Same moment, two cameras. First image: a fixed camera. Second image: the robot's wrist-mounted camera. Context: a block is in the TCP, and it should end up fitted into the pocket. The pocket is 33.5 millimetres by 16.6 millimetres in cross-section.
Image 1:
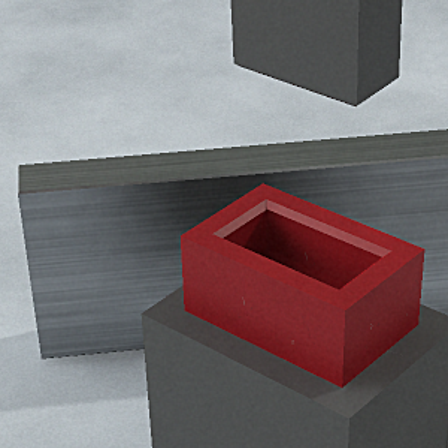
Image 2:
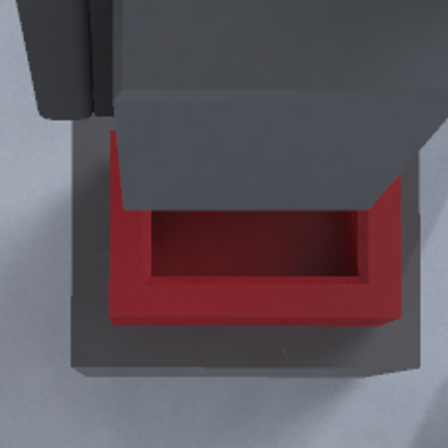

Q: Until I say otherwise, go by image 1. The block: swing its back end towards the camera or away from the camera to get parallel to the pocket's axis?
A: Away
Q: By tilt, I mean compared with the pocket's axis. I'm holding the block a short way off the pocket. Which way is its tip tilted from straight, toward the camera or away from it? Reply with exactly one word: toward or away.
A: away
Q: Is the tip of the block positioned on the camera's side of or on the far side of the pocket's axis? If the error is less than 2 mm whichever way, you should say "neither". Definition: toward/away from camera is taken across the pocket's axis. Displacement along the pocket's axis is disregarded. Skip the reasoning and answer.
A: Camera's side
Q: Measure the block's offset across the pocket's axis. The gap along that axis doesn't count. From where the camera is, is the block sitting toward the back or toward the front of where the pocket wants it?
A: front
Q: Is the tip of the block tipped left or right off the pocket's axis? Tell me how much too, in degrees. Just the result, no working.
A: 1 deg right
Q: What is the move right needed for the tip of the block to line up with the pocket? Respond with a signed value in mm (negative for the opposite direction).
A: -2
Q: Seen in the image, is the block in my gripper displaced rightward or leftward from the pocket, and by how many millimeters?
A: Rightward, 2 mm
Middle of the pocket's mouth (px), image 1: [301, 242]
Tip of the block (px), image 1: [315, 73]
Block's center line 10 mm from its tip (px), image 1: [314, 27]
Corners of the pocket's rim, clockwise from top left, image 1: [221, 233], [267, 203], [382, 251], [338, 284]
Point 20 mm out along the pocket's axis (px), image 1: [302, 164]
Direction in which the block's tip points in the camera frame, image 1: [0.05, 0.77, 0.64]
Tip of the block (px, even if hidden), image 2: [245, 155]
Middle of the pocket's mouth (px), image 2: [255, 223]
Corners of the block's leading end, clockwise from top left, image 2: [130, 107], [359, 107], [360, 204], [130, 204]
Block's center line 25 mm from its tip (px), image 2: [261, 104]
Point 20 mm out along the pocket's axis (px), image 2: [266, 204]
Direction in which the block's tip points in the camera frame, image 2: [0.00, 0.08, 1.00]
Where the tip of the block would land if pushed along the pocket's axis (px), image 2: [225, 208]
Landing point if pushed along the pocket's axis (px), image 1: [311, 254]
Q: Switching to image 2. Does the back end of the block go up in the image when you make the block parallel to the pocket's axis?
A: No
